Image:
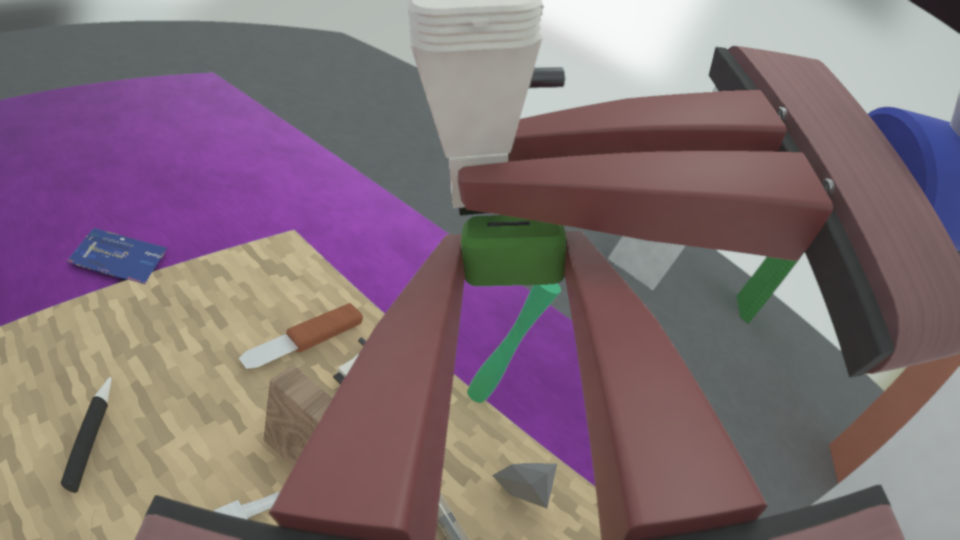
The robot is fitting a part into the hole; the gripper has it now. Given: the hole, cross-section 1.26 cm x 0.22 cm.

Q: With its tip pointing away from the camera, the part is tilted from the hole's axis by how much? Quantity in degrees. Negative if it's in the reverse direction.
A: +17
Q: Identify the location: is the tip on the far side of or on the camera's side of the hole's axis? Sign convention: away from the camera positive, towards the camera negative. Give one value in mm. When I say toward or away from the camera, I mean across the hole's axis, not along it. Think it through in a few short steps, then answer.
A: Tip at (478,212), hole at (508,223)
Gap along the axis ≈ 1.1 mm
Pushed straight in, it lands at (478,215)
Its miss has a component of 10.4 px away from the camera
Scale that way ≈ 1.6 px/mm
Offset = 10.4 / 1.6 = 6.5 mm
Answer: +6.5
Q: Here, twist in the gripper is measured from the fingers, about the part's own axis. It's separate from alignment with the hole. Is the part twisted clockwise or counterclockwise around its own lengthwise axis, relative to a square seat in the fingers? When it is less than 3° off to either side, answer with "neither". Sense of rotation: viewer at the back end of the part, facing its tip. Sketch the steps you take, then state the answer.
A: Across its tip, its midline runs from (460,213) to (496,210)
Square in the fingers, that would run from (459,212) to (497,212)
So it's rolled about 8° counterclockwise
Answer: Counterclockwise
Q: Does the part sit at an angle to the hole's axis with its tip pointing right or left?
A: Left
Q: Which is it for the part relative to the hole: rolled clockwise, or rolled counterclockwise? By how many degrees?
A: Counterclockwise, 9°
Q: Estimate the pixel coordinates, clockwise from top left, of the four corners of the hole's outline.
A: (488,222), (529,221), (529,225), (487,226)
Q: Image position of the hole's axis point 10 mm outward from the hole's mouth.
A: (507,194)
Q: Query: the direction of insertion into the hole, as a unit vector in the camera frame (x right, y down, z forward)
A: [0.07, 0.80, 0.60]
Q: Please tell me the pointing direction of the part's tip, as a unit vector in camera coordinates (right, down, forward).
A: [0.01, 0.58, 0.81]
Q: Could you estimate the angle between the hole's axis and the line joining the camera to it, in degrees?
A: 60°
